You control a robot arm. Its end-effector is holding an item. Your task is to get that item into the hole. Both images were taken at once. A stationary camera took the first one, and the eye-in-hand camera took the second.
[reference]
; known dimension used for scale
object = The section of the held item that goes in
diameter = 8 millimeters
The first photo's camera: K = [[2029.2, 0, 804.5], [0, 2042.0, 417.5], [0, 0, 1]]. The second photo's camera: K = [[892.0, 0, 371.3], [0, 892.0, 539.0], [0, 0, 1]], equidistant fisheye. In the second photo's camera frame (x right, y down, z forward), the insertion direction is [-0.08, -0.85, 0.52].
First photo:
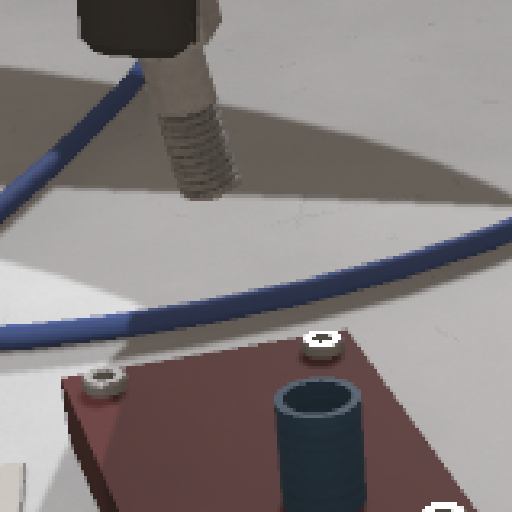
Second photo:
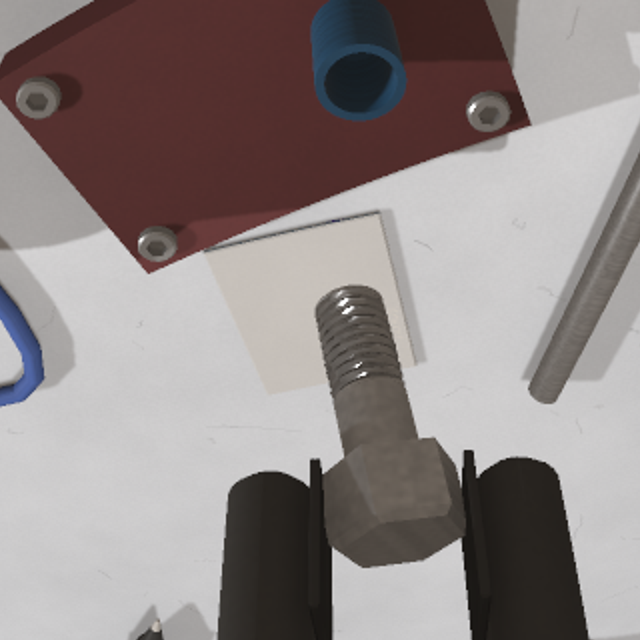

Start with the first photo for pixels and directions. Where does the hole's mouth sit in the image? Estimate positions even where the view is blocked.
(317, 397)

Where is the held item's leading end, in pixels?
(210, 187)

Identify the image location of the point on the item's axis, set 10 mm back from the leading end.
(190, 117)

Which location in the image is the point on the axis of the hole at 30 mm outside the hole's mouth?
(302, 188)

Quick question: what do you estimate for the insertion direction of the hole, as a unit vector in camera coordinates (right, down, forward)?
[-0.05, 0.88, 0.48]

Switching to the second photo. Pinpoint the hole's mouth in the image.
(360, 83)

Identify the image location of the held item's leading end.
(348, 305)

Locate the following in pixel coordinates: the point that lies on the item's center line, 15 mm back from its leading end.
(375, 419)

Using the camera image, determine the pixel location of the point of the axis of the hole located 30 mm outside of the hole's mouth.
(382, 227)

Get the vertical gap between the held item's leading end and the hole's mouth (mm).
28.6

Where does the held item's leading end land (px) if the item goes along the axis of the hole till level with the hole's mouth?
(334, 161)

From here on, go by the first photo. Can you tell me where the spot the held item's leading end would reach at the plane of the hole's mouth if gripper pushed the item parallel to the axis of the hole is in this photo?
(229, 384)

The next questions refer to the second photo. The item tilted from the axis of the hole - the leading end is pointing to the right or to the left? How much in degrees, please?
6° left

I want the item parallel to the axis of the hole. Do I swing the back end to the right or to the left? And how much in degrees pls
6° left

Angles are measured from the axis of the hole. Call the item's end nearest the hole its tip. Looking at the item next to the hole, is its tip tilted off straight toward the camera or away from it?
Its tip is tilted off toward the camera.

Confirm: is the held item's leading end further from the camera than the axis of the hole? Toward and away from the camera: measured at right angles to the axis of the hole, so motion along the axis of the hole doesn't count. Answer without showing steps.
Yes

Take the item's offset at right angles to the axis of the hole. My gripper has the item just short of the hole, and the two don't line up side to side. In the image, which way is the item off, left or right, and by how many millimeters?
Left, 4.5 mm

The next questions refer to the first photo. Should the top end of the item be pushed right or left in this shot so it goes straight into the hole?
Right.

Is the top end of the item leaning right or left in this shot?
Left.

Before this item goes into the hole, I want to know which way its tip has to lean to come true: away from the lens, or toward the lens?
Toward the lens

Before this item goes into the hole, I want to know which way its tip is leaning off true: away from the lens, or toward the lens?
Away from the lens
